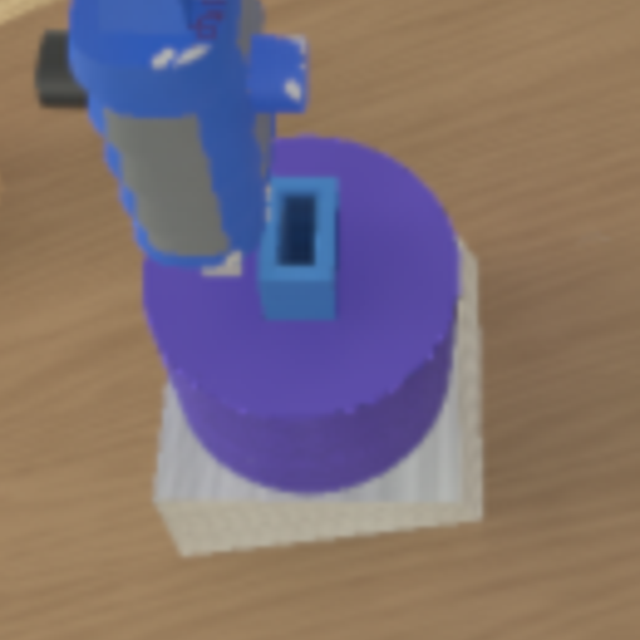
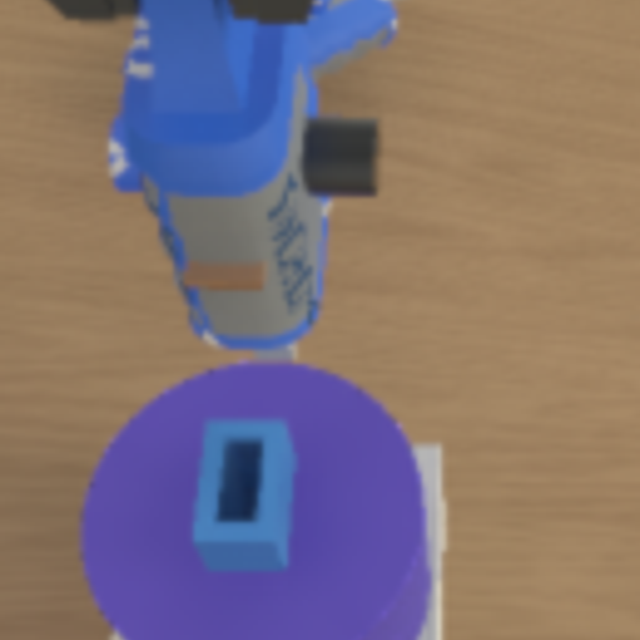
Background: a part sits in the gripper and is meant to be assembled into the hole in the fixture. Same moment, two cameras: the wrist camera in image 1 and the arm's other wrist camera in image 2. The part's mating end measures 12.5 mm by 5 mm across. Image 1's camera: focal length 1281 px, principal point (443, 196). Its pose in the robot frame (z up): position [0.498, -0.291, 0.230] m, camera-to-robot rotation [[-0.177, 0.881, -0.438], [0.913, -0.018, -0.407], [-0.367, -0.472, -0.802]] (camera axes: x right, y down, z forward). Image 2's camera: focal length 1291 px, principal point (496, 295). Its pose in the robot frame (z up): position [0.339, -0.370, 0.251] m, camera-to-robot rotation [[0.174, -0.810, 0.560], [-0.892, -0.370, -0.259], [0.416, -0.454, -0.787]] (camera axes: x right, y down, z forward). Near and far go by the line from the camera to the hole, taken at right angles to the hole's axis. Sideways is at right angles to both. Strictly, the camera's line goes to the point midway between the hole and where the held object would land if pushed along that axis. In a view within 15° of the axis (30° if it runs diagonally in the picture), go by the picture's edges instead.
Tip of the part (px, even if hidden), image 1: (226, 237)
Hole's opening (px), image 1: (298, 227)
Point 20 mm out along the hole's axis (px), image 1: (289, 160)
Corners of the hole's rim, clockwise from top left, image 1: (282, 191), (318, 192), (314, 264), (277, 264)
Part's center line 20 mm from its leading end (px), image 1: (207, 161)
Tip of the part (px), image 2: (279, 321)
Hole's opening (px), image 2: (239, 479)
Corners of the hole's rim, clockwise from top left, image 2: (224, 438), (262, 438), (255, 521), (215, 521)
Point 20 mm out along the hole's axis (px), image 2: (216, 424)
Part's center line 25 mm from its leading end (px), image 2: (255, 222)
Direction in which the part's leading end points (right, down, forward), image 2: [-0.03, 0.50, 0.86]
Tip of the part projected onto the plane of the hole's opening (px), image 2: (298, 392)
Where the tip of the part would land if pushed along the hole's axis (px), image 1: (243, 308)
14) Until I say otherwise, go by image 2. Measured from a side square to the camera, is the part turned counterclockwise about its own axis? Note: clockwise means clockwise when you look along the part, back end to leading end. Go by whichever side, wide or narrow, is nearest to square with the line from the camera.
No
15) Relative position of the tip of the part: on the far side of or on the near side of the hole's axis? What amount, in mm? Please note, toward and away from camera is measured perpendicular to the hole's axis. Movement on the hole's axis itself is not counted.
Far side, 10.6 mm
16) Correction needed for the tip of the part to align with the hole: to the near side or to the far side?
Near side
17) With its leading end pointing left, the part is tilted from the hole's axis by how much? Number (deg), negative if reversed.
1
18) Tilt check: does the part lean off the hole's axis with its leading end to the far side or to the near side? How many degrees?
0°
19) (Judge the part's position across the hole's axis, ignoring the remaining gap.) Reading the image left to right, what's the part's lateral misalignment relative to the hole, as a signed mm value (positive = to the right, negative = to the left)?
+12.4 mm
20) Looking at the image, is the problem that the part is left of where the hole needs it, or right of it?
It's right of it.
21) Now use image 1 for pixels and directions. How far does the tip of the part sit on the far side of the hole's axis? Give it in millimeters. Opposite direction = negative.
-12.4
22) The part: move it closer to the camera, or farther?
Farther
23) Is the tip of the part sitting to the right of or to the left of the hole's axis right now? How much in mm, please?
Left, 10.6 mm
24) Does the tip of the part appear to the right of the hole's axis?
No
